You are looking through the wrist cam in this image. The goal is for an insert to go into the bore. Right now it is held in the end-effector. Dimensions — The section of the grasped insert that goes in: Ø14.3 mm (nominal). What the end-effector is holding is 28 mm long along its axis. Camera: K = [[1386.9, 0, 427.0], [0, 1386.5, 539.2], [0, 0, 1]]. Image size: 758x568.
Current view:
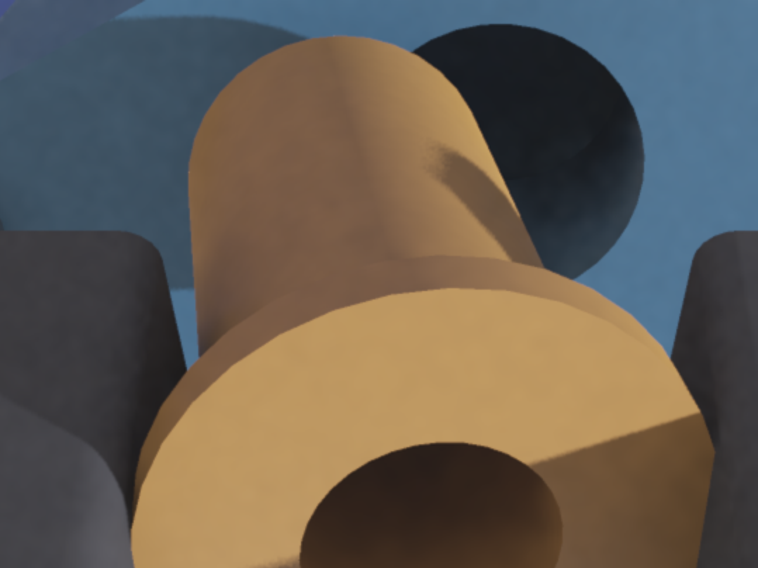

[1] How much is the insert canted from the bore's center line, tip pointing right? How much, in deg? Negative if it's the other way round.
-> -12

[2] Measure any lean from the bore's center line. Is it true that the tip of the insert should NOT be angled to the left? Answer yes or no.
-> yes

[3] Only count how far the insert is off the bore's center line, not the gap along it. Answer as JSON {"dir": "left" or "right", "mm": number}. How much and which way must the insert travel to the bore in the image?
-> {"dir": "right", "mm": 8}

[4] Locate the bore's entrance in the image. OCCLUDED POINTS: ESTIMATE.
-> (497, 170)

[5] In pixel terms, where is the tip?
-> (339, 185)

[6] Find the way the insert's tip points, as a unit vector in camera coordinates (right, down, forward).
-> [-0.16, -0.62, 0.76]

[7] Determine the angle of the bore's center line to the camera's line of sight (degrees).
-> 24°

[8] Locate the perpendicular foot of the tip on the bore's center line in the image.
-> (496, 199)

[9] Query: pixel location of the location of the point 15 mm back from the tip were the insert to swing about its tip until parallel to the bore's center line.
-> (300, 348)

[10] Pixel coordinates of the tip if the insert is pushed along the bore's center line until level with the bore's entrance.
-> (345, 157)
